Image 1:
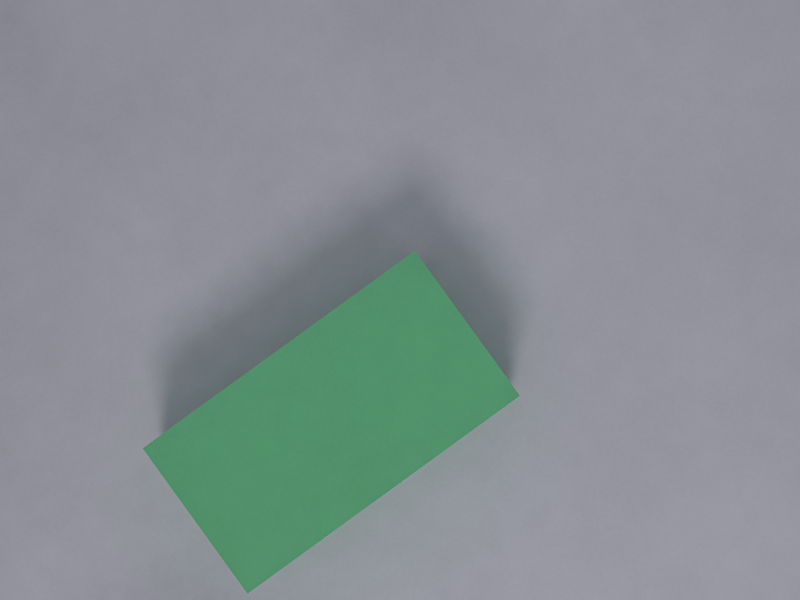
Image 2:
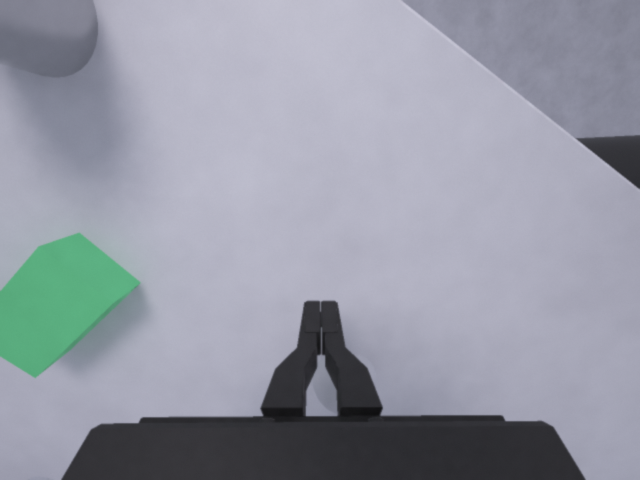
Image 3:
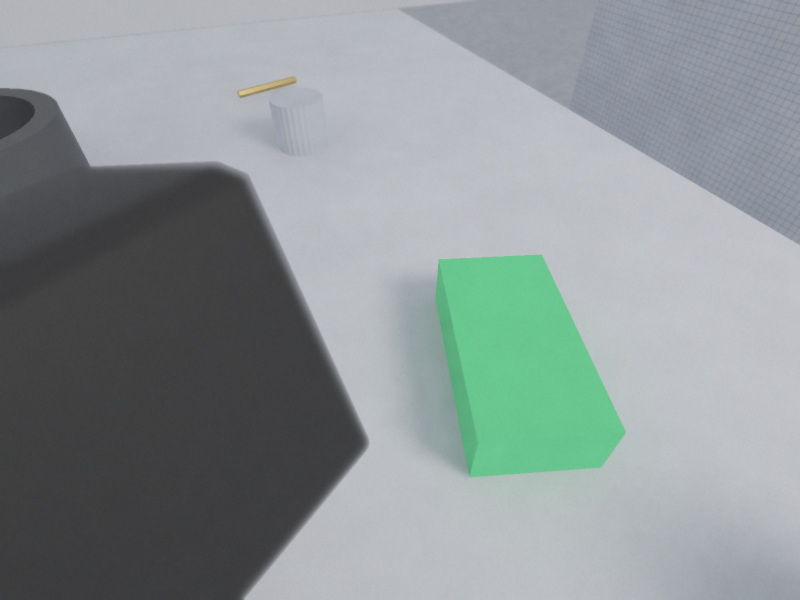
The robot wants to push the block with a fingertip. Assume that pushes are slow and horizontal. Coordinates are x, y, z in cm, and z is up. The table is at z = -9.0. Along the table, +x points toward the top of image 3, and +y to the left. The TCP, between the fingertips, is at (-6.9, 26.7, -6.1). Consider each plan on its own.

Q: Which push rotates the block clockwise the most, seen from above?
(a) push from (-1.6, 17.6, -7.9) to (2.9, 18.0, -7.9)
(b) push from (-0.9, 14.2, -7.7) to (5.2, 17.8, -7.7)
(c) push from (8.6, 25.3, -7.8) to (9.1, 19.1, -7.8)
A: (c)

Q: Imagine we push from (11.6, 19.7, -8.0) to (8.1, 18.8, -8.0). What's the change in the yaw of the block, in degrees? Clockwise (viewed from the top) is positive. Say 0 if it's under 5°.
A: 0

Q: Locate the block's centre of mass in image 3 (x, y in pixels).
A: (510, 351)

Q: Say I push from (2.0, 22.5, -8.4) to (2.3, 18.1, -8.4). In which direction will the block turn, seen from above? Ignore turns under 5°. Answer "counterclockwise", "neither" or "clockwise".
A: counterclockwise

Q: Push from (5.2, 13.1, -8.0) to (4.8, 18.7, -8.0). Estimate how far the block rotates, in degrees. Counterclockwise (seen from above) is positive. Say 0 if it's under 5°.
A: -44

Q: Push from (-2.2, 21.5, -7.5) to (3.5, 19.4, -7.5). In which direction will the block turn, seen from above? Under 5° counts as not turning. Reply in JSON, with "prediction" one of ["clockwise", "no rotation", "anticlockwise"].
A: {"prediction": "no rotation"}

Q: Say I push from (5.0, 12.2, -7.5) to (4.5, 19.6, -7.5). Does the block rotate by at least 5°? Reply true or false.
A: true

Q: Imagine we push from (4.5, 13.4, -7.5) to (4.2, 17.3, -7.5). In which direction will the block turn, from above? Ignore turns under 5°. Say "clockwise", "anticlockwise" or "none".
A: clockwise

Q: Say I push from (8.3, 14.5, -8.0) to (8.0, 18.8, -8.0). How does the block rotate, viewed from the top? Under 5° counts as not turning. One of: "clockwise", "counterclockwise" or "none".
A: counterclockwise

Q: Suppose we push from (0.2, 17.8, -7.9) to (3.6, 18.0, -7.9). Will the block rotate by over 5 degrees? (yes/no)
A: no

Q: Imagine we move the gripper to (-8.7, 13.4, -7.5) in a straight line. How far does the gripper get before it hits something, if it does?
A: All the way

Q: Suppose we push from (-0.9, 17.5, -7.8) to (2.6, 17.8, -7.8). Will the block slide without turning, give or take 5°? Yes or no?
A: Yes

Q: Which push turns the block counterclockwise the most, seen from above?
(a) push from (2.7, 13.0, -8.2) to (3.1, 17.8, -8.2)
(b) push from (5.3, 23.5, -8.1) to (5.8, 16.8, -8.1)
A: (b)
